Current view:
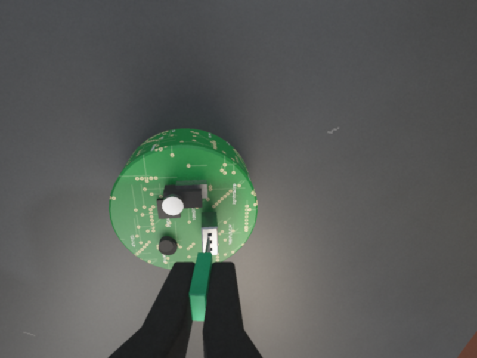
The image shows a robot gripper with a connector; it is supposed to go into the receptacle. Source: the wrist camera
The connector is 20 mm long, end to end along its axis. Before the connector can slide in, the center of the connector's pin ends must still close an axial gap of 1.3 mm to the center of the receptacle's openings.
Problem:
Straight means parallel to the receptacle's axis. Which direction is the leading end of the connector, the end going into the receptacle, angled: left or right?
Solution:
right

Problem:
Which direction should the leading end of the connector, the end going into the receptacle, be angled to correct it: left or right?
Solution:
left

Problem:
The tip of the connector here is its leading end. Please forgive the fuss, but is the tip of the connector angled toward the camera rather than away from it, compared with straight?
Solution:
Yes

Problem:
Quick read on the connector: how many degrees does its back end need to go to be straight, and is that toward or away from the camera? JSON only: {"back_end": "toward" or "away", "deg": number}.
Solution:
{"back_end": "toward", "deg": 2}

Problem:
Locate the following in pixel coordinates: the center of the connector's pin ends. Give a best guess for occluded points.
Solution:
(209,245)

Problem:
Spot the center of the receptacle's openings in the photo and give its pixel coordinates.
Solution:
(210,242)

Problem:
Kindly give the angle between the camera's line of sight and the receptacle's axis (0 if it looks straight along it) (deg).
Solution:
38°

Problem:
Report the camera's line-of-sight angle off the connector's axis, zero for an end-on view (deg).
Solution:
41°

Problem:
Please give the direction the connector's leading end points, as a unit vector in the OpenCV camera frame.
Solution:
[0.02, -0.47, 0.88]

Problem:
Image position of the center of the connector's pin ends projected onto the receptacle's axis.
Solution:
(210,245)

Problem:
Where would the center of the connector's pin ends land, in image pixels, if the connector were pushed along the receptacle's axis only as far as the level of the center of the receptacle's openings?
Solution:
(209,242)
